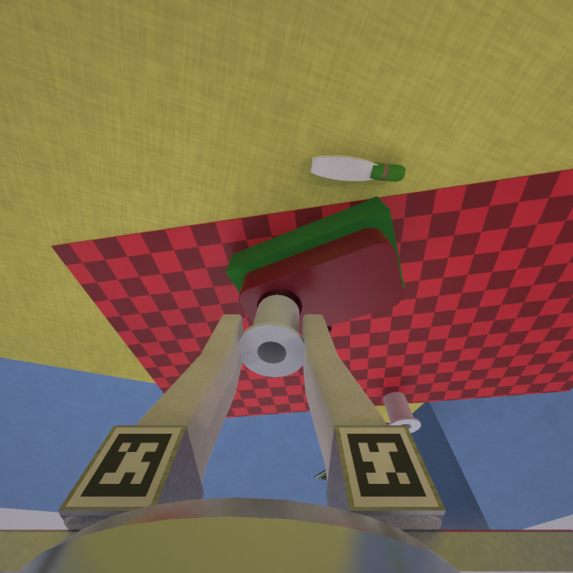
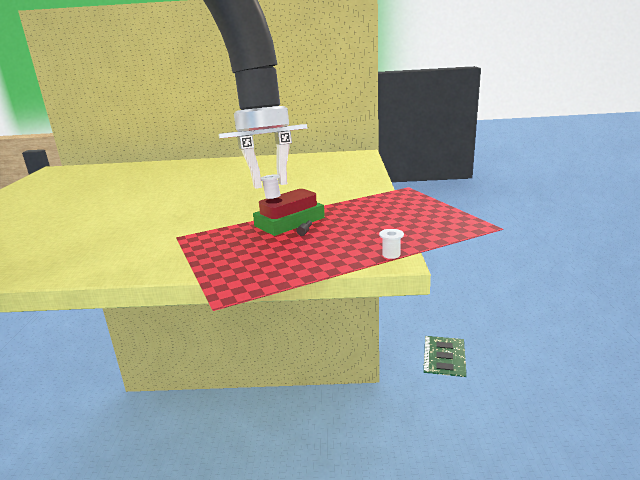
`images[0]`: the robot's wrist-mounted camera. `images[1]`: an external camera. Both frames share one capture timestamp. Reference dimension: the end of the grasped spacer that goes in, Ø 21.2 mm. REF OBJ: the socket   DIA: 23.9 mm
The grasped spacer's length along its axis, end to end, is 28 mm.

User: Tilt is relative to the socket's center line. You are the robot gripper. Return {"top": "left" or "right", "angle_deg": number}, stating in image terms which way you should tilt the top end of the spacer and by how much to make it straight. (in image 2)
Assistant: {"top": "right", "angle_deg": 5}
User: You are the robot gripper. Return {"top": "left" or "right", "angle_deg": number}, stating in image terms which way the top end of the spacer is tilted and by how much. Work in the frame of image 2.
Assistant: {"top": "left", "angle_deg": 5}
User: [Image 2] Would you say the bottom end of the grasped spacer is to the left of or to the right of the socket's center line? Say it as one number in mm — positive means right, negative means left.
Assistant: -0.8
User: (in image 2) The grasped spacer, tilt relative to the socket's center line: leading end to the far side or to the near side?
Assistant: near side
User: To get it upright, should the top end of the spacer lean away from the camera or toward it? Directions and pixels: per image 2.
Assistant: toward
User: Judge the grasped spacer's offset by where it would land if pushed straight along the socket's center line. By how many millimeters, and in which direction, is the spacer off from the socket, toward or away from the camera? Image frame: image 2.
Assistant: 1.3 mm away from the camera
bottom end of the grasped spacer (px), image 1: (278, 312)
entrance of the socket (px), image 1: (279, 307)
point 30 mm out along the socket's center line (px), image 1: (278, 352)
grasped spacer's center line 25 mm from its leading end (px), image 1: (272, 347)
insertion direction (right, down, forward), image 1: [0.00, -0.58, 0.81]
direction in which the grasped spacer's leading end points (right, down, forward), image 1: [0.07, -0.49, 0.87]
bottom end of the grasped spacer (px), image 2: (273, 196)
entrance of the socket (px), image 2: (274, 200)
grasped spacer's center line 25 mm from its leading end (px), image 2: (269, 179)
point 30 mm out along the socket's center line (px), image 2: (272, 180)
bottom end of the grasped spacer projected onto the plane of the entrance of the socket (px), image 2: (273, 200)
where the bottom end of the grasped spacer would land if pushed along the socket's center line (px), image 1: (278, 305)
